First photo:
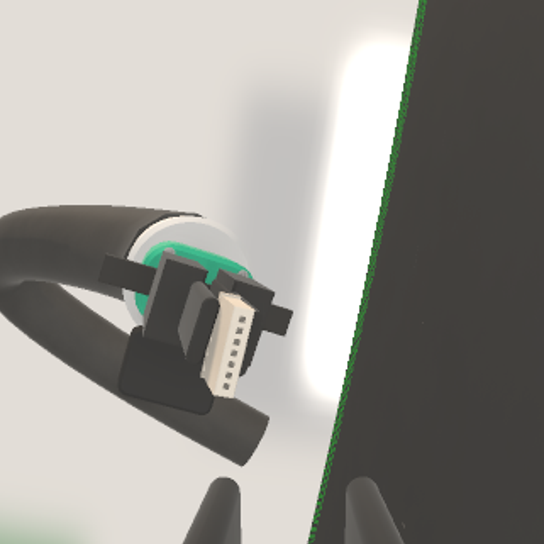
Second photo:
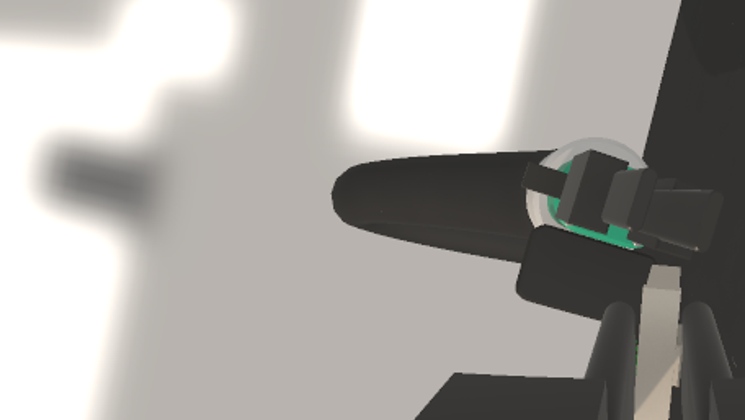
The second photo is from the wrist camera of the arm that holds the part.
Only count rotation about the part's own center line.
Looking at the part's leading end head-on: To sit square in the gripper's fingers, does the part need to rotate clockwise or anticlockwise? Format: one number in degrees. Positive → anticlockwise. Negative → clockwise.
-5

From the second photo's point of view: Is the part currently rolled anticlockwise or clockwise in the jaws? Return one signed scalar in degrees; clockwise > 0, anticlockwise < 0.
5
